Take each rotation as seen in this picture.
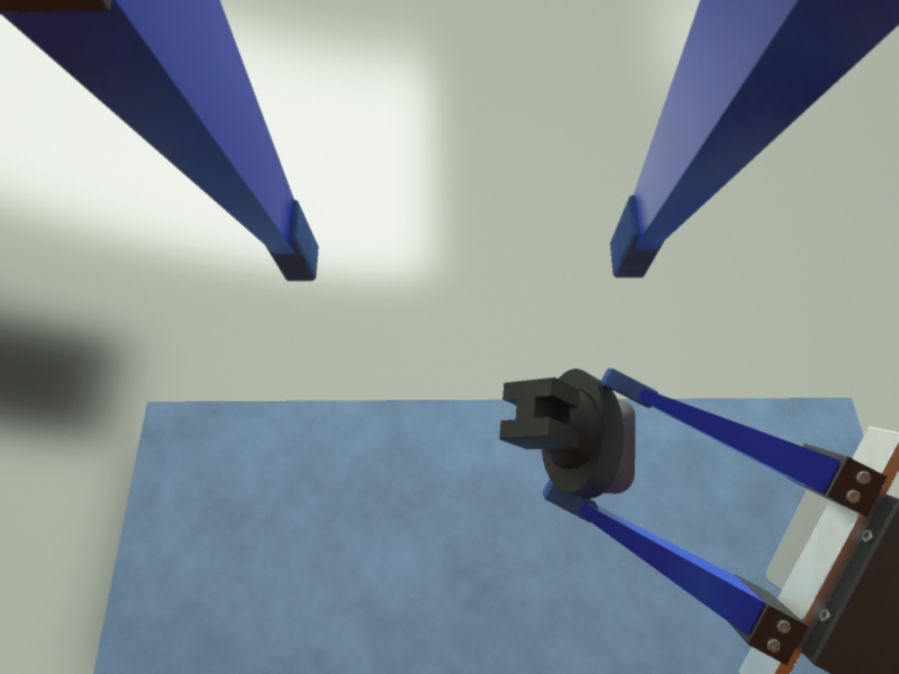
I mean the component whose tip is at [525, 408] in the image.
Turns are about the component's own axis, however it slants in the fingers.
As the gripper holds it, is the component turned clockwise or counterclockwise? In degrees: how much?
counterclockwise, 28.7°
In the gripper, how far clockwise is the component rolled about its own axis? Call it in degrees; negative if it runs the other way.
-28.7
